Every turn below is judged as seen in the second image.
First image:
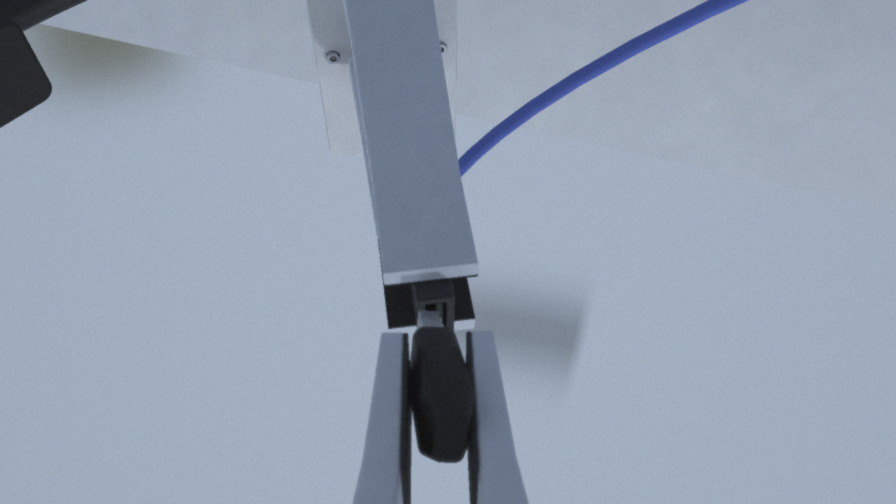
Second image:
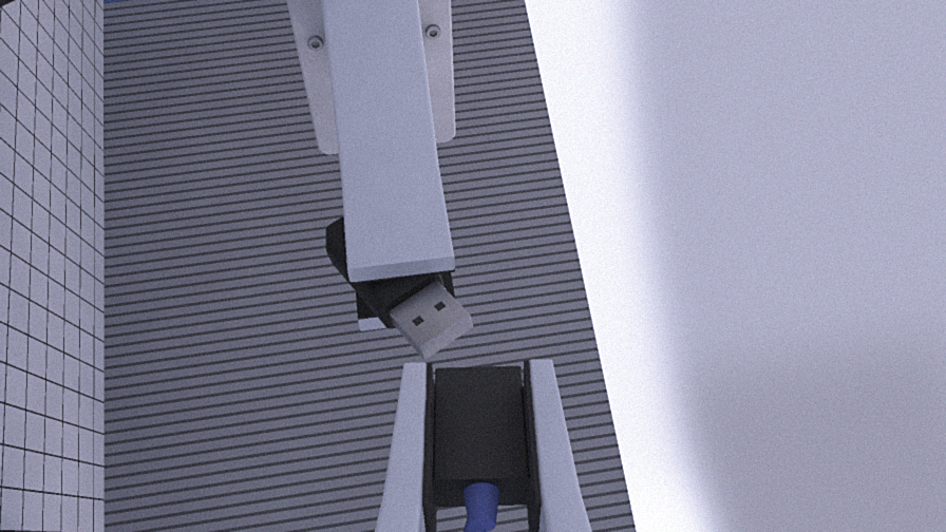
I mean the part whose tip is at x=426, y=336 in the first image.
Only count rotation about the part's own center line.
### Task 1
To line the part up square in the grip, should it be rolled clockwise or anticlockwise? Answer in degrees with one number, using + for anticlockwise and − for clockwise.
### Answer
-6.9
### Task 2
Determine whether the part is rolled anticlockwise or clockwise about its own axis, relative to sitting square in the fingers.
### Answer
Anticlockwise
